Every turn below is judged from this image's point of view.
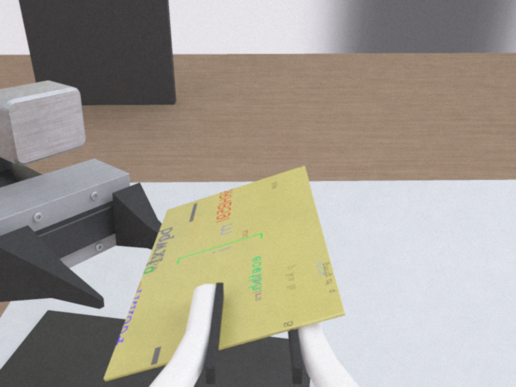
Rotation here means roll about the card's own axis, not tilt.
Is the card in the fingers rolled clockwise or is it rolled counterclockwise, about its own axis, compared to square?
counterclockwise
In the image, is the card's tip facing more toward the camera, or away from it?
away
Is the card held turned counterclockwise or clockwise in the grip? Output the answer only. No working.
counterclockwise
